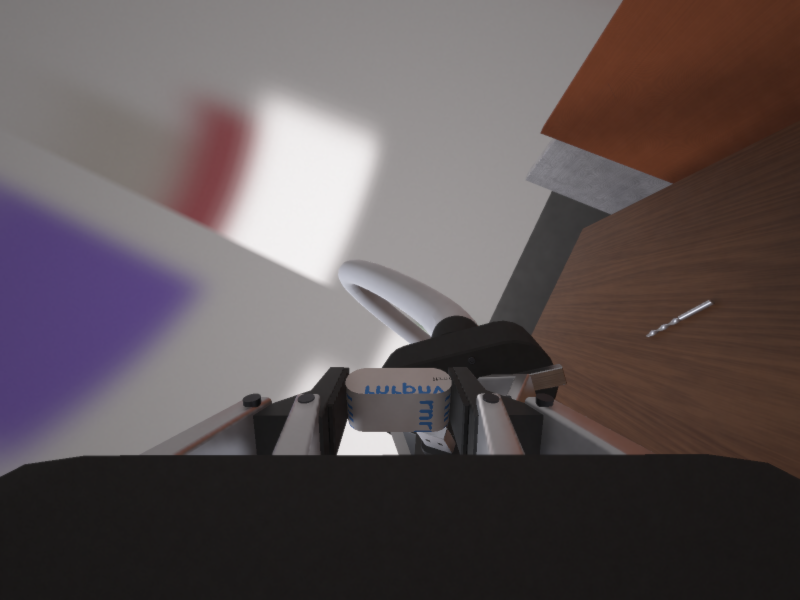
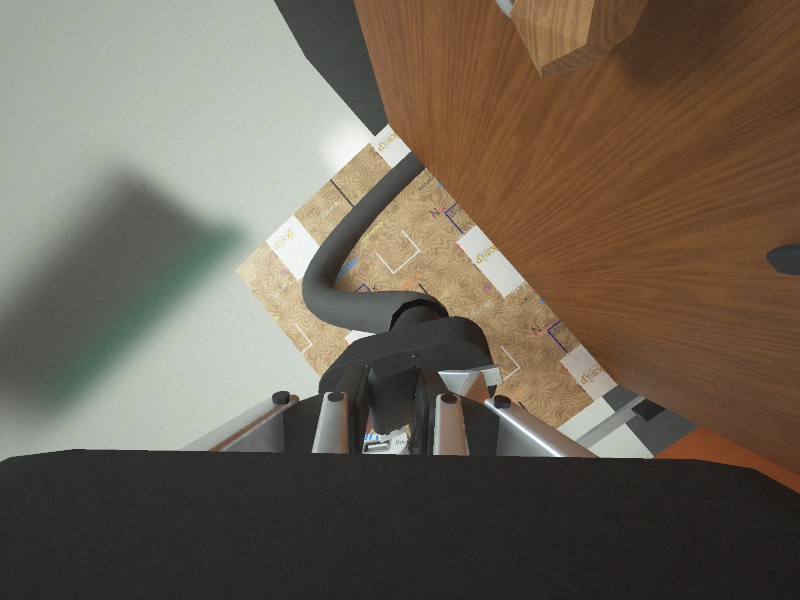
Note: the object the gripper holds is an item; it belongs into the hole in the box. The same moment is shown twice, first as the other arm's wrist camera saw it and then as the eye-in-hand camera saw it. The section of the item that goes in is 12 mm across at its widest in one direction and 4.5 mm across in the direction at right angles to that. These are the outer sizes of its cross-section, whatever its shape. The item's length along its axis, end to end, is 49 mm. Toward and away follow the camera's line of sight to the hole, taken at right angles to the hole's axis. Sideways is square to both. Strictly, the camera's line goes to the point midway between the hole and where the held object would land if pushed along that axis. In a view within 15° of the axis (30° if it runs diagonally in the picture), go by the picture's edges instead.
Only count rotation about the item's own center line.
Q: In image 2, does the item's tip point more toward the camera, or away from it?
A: away
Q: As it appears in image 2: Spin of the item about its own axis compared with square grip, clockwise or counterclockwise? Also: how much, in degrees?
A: counterclockwise, 25°
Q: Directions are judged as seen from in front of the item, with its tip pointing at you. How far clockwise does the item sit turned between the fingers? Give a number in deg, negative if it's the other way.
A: 25
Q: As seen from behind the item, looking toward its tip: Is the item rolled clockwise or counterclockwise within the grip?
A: counterclockwise
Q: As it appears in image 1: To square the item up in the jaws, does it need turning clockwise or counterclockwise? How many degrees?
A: counterclockwise, 25°
